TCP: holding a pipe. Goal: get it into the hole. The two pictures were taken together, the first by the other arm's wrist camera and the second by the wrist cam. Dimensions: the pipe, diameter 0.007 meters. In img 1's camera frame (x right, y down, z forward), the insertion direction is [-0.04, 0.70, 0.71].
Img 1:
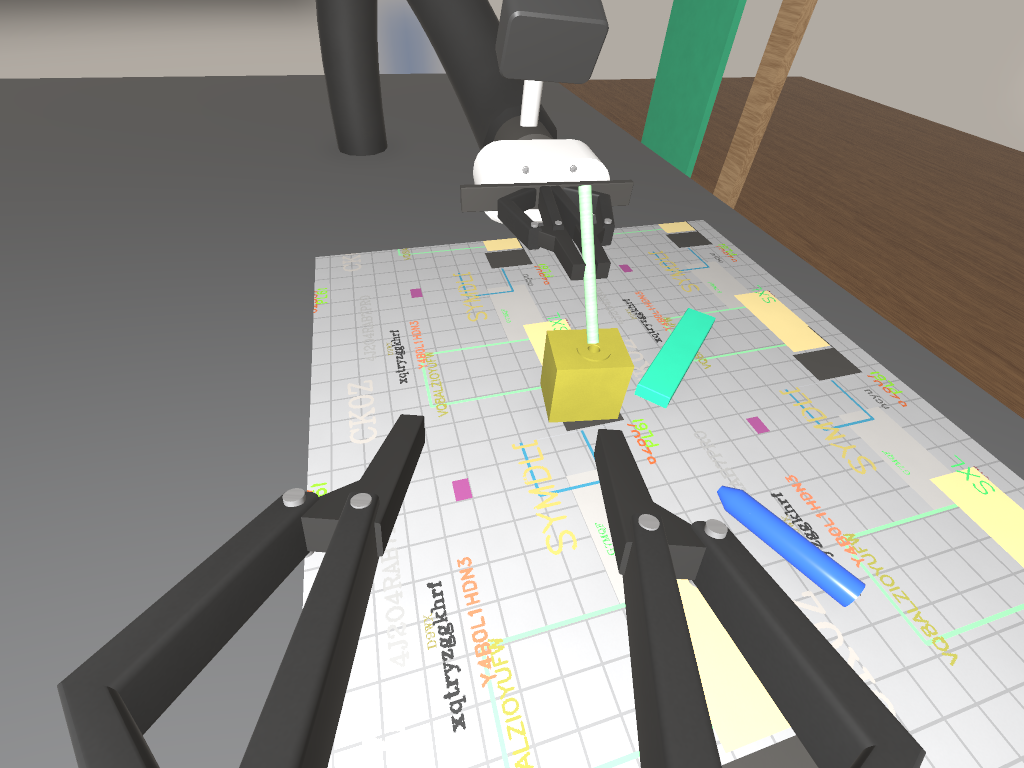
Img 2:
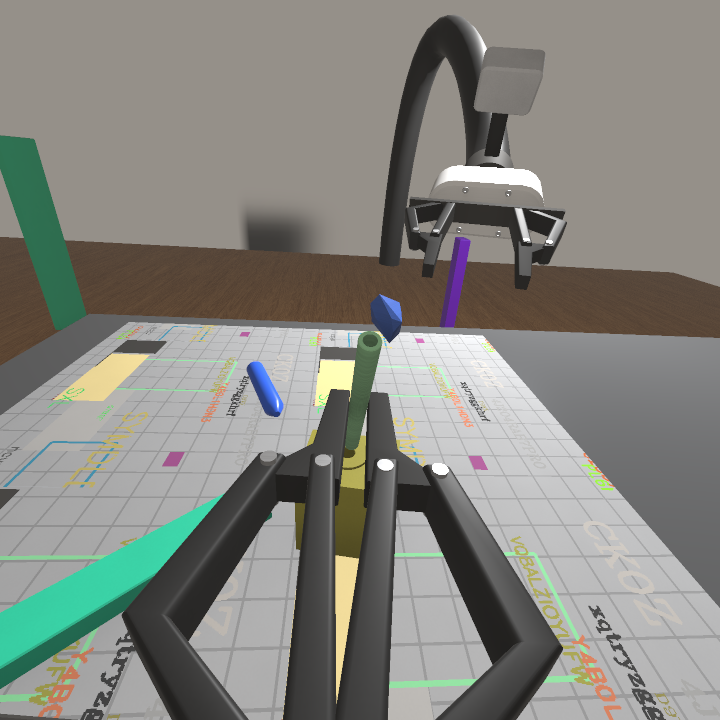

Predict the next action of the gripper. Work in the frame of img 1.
Swing the pipe's top 15° to the right and 27° toward the viewer, pivoting on its leading end. Shift the pipe 1 mm to the right and 1 mm away from the viewer. Then guide it straight in.
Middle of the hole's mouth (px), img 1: (594, 348)
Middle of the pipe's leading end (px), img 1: (593, 342)
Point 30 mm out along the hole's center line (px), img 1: (603, 307)
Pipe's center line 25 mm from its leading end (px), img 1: (590, 300)
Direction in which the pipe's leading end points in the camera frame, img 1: [0.10, 0.96, 0.27]
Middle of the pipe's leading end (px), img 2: (351, 443)
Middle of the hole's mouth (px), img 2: (347, 452)
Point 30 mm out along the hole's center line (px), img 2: (350, 401)
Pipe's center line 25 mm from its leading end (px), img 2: (355, 423)
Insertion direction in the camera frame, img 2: [-0.06, 0.89, 0.46]
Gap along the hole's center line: 6 mm
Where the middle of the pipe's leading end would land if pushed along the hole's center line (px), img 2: (350, 451)
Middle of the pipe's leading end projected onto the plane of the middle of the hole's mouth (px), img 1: (591, 349)
